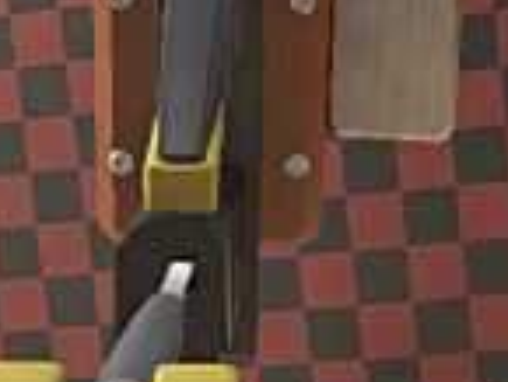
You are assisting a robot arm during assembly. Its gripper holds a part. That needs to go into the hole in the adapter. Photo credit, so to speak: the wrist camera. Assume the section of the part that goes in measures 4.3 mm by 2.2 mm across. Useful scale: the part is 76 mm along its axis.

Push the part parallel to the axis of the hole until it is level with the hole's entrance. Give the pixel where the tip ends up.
x=189, y=241
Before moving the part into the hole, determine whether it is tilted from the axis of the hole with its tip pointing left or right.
right
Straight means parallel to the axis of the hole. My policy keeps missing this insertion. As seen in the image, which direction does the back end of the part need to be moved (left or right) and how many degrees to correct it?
Right, 2.8 degrees
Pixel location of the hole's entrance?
x=183, y=272
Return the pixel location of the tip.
x=178, y=279
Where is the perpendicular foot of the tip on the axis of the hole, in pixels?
x=172, y=314
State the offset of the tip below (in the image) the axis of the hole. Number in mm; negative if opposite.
-4.0
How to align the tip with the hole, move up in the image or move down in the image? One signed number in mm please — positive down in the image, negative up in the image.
4.0
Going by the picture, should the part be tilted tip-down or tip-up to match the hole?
tip-down
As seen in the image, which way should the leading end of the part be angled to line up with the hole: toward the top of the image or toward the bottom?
bottom
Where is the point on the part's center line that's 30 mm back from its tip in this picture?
x=144, y=361
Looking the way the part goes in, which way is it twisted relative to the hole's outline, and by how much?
Clockwise, 14.3°
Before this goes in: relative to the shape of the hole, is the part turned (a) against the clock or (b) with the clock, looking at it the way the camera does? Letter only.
b
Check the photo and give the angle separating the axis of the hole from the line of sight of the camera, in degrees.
12.1 degrees
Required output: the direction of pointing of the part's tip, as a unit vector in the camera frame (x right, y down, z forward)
[0.05, -0.17, 0.98]
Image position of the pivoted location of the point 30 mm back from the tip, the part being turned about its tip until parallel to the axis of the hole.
x=160, y=348
